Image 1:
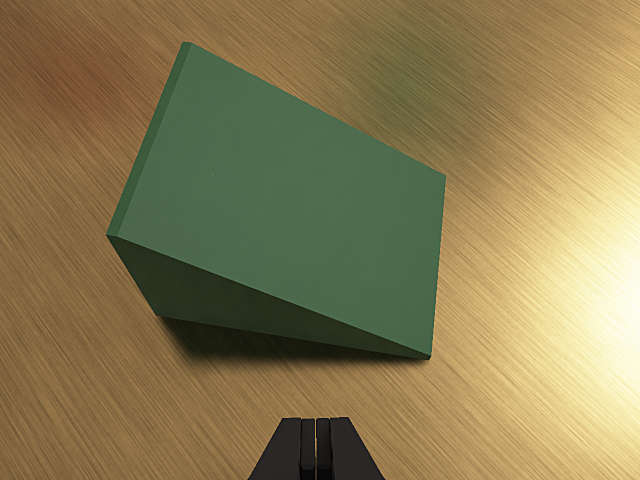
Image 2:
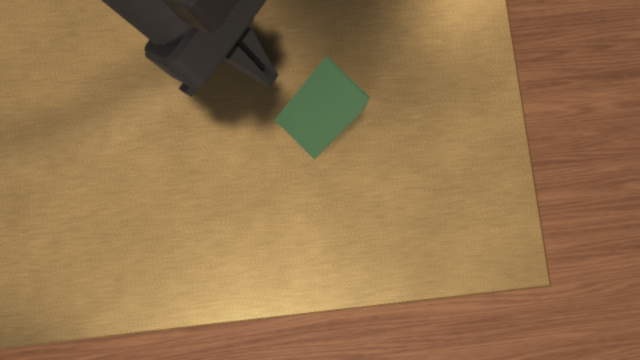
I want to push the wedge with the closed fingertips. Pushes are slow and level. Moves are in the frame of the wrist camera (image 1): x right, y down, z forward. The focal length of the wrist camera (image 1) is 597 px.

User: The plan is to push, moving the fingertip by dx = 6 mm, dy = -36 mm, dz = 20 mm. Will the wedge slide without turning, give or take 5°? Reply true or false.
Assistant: false

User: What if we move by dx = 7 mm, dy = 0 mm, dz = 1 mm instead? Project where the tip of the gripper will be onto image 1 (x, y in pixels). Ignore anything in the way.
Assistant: (353, 458)
